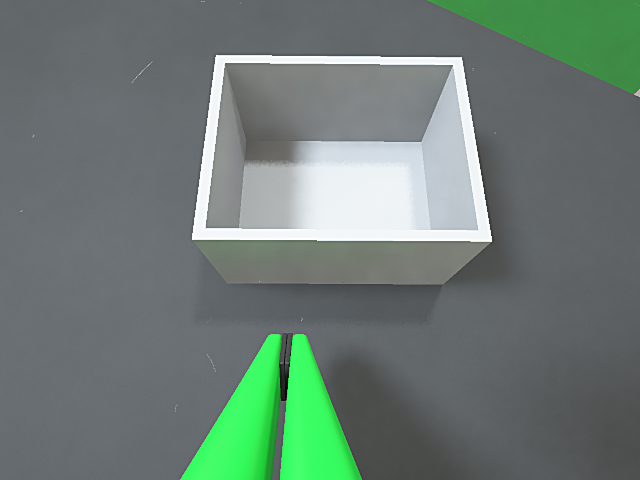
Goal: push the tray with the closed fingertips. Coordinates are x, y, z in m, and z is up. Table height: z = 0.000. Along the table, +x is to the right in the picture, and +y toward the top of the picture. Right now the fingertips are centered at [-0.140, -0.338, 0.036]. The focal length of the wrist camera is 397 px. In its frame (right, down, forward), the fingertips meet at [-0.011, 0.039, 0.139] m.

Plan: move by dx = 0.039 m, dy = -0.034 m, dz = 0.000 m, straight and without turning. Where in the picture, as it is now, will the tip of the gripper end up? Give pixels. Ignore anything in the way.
[406, 459]

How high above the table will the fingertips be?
0.036 m

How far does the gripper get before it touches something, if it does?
All the way
